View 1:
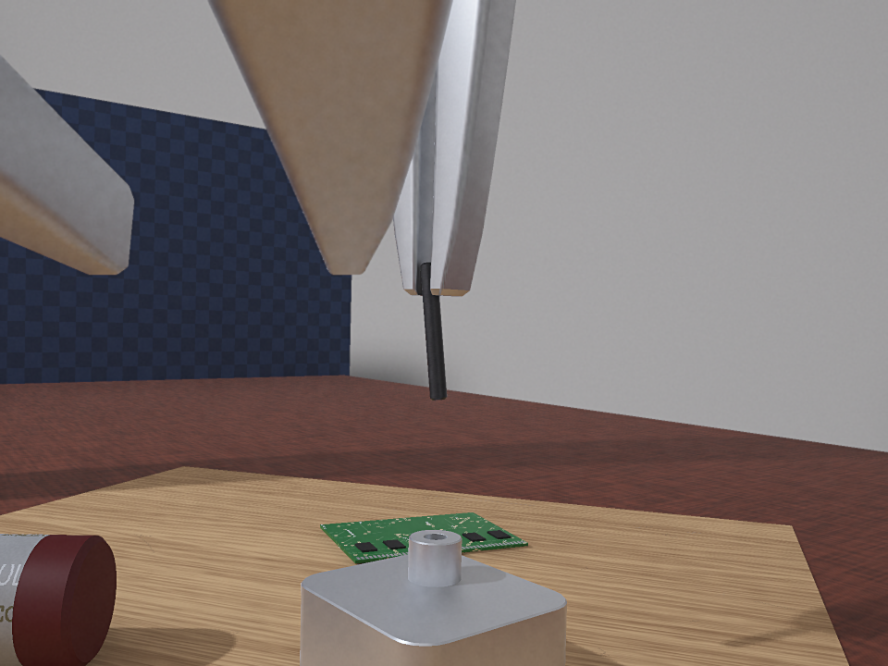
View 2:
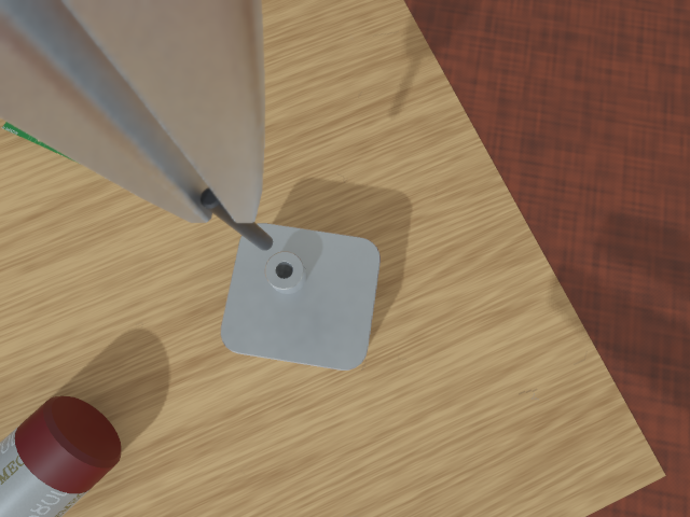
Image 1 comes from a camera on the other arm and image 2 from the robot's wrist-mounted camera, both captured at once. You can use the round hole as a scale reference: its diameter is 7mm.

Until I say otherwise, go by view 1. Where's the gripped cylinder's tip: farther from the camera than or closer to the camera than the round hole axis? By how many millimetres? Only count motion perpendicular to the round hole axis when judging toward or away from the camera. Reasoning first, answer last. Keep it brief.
View 1: lower end at (438, 400), round hole at (435, 536)
View 2: lower end at (265, 243), round hole at (284, 270)
Let g be the gap along the axis, d the offset away from view 1's camera, and s the offset to the right in view 1
s ≈ 0.0 mm
In view 1 it looks 39.7 mm out along the axis: 0.96 g + 0.27 d = 39.7
In view 2 it looks 10.3 mm out along the axis: 0.24 g + 0.96 d + 0.13 s = 10.3
Solving: g = 41.2 mm, d = 0.4 mm
Final answer: Farther, 0.4 mm
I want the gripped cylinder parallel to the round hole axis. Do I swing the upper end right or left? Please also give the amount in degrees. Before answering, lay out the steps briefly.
Lower end at (438, 400)
30 mm back along its center line: (431, 300)
If it were straight, that would be at (441, 299)
The difference has a component of 9.8 px left
At about 3.33 px/mm, that's 9.8 / 3.33 = 2.9 mm
Its upper end leans asin(2.9 / 30) = 6° that way, so its lower end points right
Final answer: Right, 6 degrees
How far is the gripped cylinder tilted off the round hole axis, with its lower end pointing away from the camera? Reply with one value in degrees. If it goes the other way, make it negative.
-5
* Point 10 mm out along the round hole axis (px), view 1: (436, 503)
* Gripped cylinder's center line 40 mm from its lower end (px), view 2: (212, 198)
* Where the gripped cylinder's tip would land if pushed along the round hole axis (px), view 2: (283, 268)
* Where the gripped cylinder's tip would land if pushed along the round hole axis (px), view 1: (435, 535)
